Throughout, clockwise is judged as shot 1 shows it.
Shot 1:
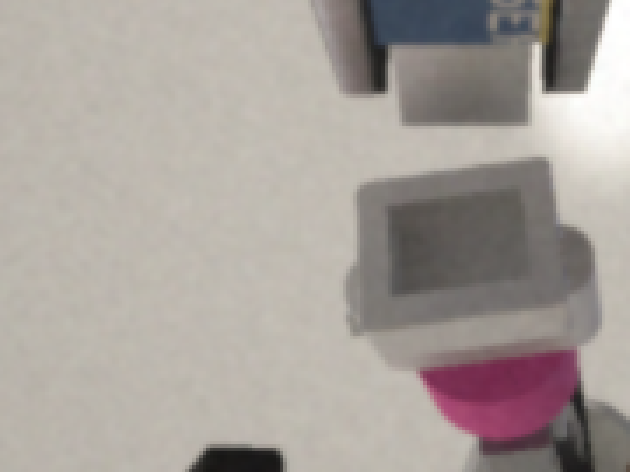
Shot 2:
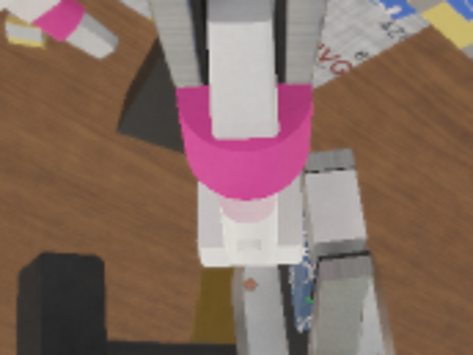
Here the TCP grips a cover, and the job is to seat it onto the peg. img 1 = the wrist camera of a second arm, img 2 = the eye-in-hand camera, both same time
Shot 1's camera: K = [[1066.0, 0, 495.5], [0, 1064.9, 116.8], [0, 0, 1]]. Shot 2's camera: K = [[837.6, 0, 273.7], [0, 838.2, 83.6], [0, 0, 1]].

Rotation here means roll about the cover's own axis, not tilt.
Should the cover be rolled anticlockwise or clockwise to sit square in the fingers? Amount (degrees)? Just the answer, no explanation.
0°
